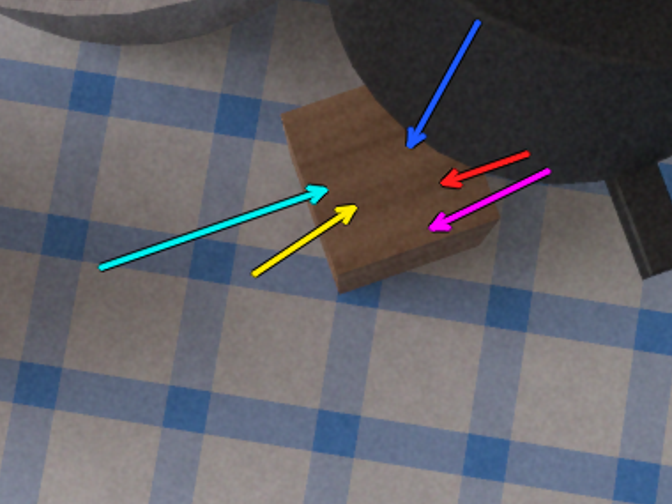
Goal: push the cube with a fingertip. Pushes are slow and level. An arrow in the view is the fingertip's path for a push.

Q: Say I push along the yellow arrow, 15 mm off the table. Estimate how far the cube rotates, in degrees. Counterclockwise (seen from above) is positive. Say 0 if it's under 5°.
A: 0

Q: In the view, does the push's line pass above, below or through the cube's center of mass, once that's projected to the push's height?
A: Through it

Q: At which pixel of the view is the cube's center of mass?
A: [387, 184]

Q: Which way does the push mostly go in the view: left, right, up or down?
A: right

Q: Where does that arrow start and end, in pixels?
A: From [254, 273] to [353, 207]
